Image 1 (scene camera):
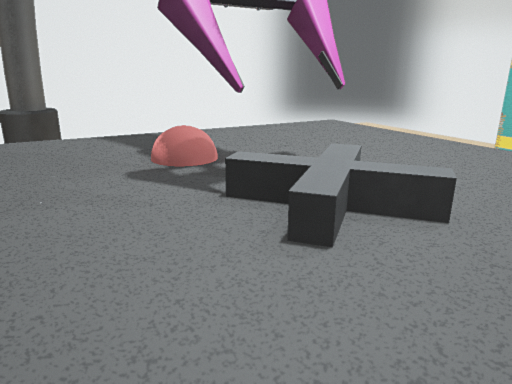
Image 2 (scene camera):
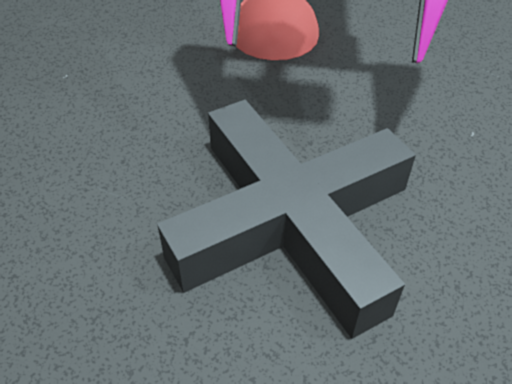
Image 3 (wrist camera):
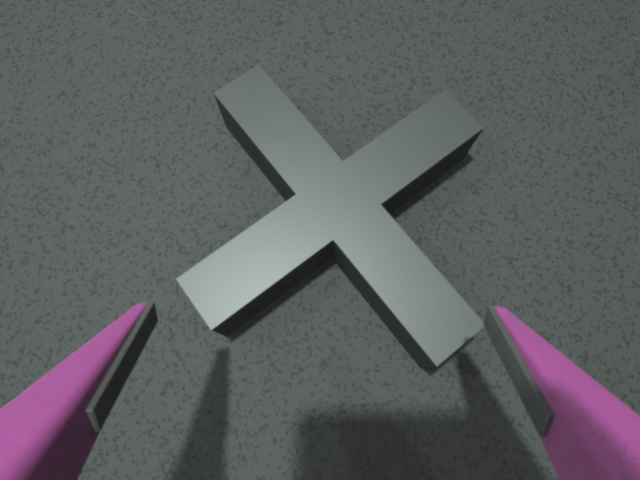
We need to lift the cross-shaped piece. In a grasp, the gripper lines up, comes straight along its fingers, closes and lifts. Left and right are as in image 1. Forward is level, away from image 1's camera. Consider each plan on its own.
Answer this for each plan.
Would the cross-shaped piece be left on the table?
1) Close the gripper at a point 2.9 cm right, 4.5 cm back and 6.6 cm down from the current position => Yes
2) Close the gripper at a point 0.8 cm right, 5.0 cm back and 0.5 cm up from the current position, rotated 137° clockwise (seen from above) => Yes
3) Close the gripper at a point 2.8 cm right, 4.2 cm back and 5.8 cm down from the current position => Yes
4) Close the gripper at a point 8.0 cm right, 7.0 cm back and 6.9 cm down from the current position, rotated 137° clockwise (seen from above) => No
